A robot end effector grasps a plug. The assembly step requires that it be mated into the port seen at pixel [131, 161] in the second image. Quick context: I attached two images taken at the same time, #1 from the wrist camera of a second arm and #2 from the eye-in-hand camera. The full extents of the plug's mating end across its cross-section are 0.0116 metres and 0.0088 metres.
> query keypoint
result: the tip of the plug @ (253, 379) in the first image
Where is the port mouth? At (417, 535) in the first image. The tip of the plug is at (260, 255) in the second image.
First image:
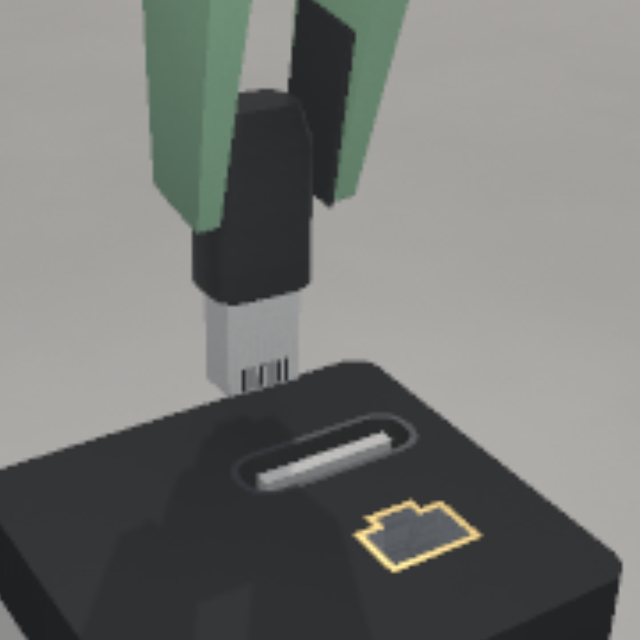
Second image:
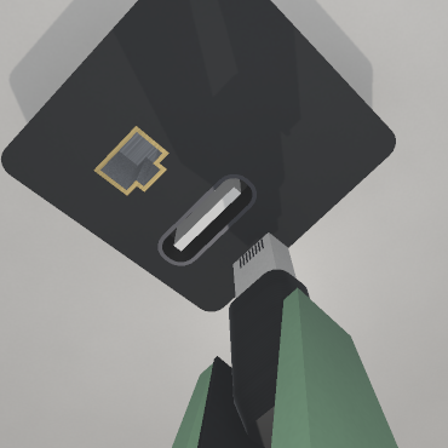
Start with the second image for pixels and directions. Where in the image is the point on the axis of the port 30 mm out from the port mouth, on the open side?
(97, 229)
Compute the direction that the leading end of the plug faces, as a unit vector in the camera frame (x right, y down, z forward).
[-0.15, -0.40, 0.91]
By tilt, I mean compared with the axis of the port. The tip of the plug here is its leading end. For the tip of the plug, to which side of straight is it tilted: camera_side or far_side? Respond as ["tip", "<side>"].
["tip", "camera_side"]
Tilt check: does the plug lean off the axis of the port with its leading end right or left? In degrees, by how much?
2° left
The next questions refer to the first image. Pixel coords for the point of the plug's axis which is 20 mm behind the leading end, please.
(251, 251)
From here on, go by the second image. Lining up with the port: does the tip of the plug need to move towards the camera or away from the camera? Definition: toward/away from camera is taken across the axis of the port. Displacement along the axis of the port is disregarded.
towards
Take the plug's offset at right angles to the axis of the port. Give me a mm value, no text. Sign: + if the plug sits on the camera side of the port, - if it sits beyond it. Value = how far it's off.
-17.9
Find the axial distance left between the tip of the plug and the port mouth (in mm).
6.7
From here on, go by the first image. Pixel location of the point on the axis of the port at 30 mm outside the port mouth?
(430, 335)
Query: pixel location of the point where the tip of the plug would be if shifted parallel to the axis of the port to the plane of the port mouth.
(253, 418)
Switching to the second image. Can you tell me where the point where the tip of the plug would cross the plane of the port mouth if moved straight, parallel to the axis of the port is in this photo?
(258, 240)
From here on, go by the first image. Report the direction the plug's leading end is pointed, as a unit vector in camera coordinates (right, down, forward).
[-0.06, 0.87, 0.49]
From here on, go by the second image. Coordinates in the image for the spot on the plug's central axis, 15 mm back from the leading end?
(268, 300)
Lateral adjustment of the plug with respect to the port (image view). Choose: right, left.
Left
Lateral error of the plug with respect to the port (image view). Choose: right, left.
Right
